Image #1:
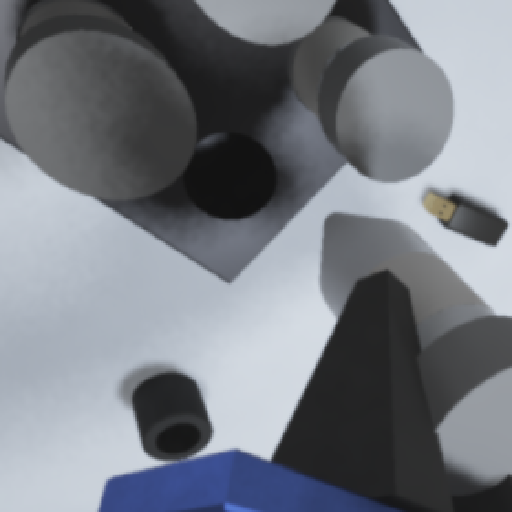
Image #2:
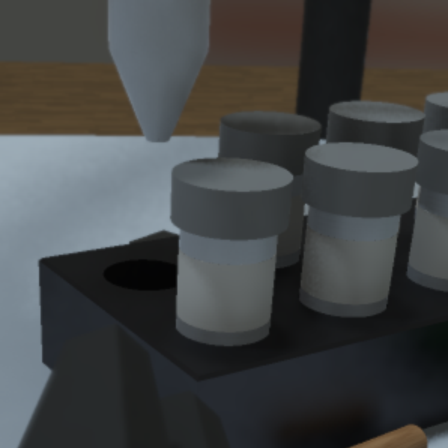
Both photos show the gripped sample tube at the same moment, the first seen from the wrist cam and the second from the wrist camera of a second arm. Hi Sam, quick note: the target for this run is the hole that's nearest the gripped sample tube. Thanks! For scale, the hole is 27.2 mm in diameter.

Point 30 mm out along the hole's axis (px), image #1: (260, 224)
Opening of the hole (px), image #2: (146, 274)
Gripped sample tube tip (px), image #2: (157, 139)
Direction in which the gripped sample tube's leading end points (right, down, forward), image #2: [-0.03, 0.85, 0.52]
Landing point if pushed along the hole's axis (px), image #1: (280, 155)
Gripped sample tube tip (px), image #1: (335, 223)
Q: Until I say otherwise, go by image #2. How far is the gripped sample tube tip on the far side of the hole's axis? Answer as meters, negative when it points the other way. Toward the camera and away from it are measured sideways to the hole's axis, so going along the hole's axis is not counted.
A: -0.0159
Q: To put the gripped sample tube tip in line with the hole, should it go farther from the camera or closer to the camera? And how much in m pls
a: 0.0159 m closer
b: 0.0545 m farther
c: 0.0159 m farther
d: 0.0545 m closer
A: c
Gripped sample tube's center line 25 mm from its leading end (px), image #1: (376, 274)
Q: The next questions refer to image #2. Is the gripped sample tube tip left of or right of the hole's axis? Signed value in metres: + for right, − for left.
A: 0.0025
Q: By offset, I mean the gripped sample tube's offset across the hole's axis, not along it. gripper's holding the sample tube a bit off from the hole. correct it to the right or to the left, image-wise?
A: to the left
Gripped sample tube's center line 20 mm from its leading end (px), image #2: (158, 63)
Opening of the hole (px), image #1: (231, 178)
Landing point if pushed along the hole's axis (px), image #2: (153, 293)
